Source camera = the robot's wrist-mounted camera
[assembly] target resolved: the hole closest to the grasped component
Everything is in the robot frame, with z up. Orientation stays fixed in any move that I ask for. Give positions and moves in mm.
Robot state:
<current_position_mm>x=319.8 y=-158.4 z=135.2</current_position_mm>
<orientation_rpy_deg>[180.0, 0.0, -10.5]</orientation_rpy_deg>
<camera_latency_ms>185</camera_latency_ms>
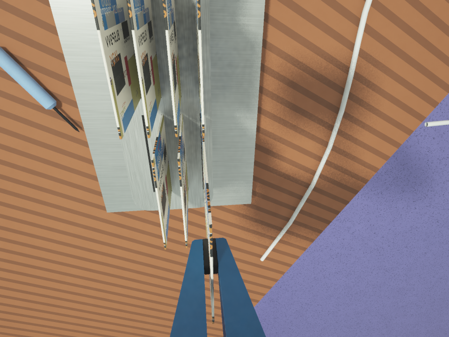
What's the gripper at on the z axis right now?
135.2
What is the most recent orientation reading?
[180.0, 0.0, -10.5]
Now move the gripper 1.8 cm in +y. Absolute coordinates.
x=319.8 y=-140.4 z=135.2
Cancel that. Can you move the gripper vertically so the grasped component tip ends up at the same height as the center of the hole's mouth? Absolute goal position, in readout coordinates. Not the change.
x=319.8 y=-158.4 z=128.0
